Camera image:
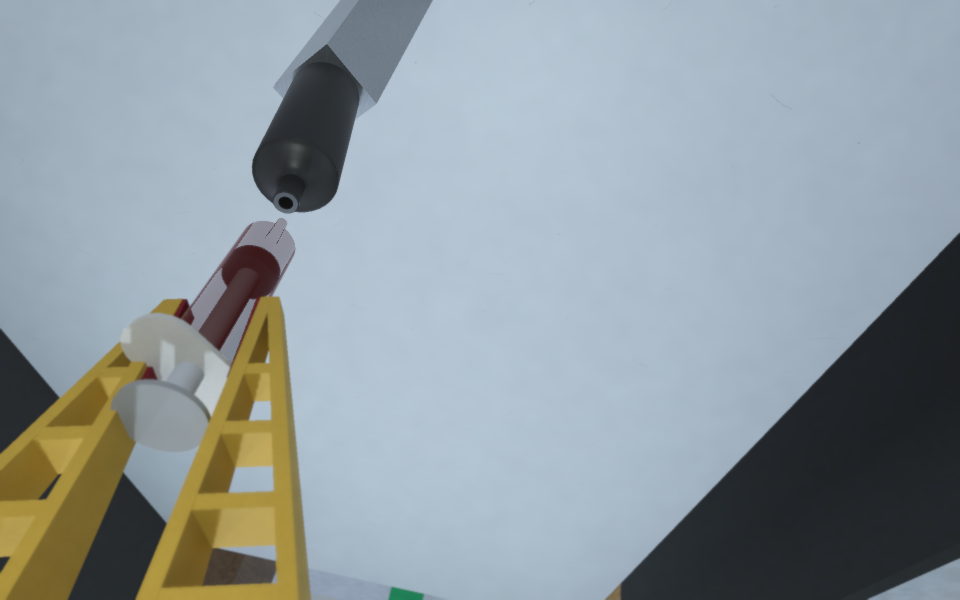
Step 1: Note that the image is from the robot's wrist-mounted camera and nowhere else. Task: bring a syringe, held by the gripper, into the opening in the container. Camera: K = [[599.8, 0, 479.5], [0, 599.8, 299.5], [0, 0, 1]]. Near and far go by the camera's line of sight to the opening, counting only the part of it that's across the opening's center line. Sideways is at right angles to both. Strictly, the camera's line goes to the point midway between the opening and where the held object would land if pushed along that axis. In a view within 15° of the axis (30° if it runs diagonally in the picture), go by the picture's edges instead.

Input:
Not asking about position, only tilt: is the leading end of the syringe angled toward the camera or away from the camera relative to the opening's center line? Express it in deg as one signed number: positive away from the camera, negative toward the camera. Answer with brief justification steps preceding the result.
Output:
If it were straight, the syringe would be seen about 35° from end-on
It's seen about 32° from end-on
Its rear end leans 35 - 32 = 3° toward the camera, so its leading end points away from the camera
So: 3

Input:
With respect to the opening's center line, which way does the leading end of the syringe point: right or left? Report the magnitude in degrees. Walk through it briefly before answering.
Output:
Leading end at [282, 222]
50 mm back along its center line: [229, 307]
If it were straight, that would be at [246, 321]
The difference has a component of 20.5 px left
At about 3.95 px/mm, that's 20.5 / 3.95 = 5.2 mm
Its rear end leans asin(5.2 / 50) = 6° that way, so its leading end points right
So: right, 6°

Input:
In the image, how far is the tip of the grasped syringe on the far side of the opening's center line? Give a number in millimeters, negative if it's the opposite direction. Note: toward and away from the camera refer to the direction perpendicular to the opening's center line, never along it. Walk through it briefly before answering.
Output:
Leading end at [282, 222], opening at [285, 203]
Gap along the axis ≈ 17.8 mm
Pushed straight in, it lands at [291, 195]
Its miss has a component of 8.9 px toward the camera
Scale that way ≈ 2.33 px/mm
Offset = 8.9 / 2.33 = 3.8 mm
So: -3.8

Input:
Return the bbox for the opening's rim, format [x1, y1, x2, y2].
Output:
[278, 196, 293, 209]

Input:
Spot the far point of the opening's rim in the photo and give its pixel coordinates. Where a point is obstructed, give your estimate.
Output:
[283, 208]

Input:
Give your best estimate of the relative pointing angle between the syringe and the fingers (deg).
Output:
6°

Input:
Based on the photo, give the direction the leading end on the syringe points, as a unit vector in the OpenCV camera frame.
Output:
[0.01, -0.56, 0.83]
